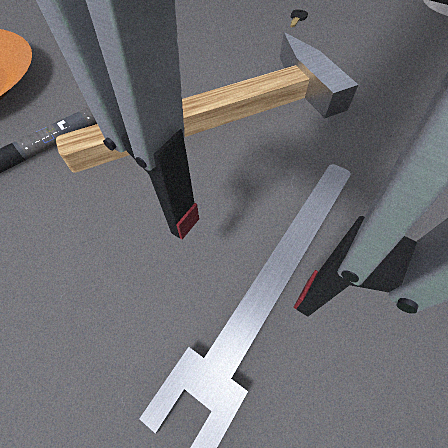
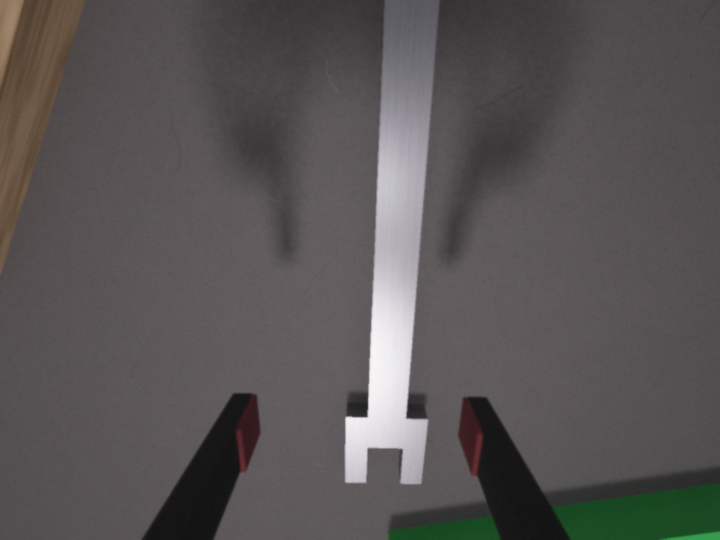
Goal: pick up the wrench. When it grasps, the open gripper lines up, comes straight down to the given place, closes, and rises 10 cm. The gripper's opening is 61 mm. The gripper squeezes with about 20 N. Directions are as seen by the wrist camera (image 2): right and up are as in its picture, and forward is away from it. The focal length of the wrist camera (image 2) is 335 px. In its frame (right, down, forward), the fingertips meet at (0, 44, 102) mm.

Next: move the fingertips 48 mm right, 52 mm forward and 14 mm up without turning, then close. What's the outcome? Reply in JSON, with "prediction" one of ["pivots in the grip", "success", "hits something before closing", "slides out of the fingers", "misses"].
{"prediction": "hits something before closing"}

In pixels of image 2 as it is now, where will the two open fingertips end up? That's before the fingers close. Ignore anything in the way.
(397, 335) and (530, 337)

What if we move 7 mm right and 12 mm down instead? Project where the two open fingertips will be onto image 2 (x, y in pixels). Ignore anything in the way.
(280, 451) and (481, 454)
